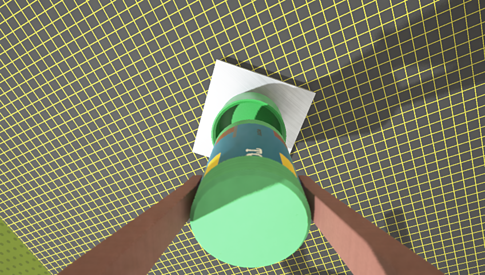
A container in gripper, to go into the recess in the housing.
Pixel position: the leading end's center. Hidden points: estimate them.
(249, 153)
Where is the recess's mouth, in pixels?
(248, 136)
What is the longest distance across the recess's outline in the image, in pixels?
67
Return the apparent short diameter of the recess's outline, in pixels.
63
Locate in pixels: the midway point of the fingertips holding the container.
(250, 186)
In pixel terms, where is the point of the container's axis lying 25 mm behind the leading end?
(249, 170)
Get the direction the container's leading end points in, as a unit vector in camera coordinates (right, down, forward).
[0.03, -0.37, 0.93]
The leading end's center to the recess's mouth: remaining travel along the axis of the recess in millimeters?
21 mm
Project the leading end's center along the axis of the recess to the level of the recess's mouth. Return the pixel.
(251, 143)
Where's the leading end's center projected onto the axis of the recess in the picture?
(246, 146)
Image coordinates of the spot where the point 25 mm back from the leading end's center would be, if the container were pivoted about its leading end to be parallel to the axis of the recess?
(248, 169)
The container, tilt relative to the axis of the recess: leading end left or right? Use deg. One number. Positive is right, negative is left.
-3
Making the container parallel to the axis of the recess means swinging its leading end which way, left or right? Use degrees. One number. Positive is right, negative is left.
3
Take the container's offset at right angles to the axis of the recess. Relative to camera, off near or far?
Far
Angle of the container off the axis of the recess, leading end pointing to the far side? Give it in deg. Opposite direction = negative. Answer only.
-1
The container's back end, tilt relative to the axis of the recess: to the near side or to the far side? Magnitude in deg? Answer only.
1° to the far side
